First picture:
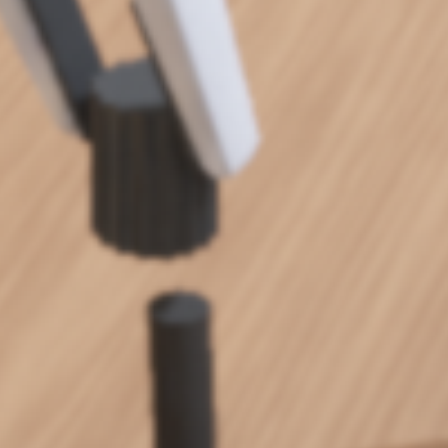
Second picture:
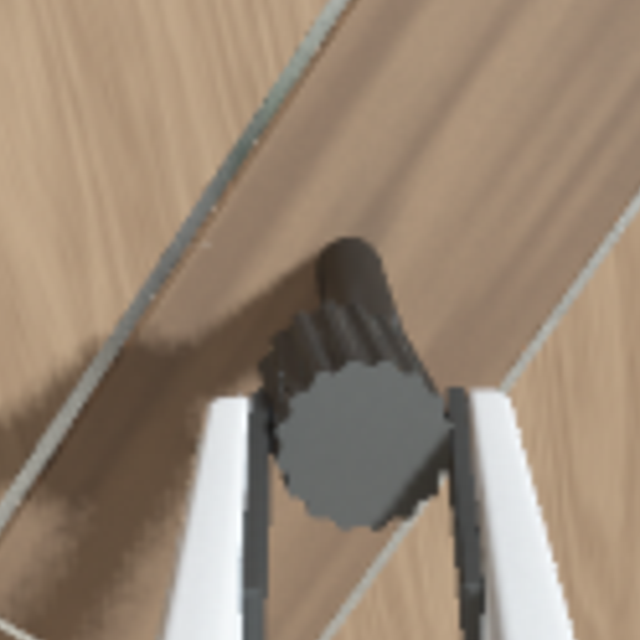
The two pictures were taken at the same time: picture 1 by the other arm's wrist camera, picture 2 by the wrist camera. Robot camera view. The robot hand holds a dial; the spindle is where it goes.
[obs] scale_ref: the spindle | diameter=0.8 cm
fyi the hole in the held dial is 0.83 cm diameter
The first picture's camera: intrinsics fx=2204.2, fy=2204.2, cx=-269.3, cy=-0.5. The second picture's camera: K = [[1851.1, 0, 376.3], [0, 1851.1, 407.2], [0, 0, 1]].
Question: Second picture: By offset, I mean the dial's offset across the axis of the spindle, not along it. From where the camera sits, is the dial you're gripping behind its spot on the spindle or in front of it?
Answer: In front
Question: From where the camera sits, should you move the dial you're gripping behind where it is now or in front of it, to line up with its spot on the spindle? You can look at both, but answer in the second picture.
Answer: Behind
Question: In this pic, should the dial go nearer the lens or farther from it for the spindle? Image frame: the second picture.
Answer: Farther
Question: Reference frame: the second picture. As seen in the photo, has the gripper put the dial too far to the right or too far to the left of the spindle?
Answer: It has put it too far to the left.
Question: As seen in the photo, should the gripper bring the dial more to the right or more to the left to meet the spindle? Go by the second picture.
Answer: It should bring it more to the right.
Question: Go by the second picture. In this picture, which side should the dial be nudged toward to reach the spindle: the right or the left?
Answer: It should be nudged toward the right.
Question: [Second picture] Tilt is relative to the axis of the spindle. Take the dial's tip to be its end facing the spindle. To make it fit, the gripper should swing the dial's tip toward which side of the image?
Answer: Right
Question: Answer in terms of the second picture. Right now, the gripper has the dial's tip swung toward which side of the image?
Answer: Left
